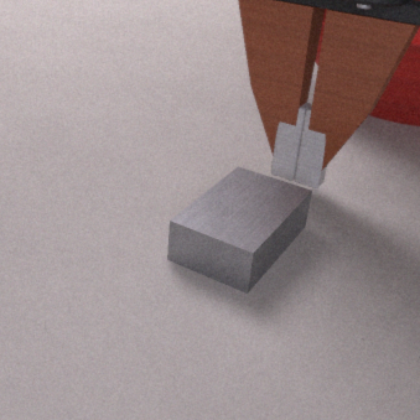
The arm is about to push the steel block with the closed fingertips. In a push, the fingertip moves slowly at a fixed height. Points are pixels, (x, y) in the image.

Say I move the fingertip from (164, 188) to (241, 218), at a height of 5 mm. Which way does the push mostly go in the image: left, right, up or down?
right

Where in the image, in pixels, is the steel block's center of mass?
(242, 223)

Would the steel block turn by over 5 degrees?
Yes.
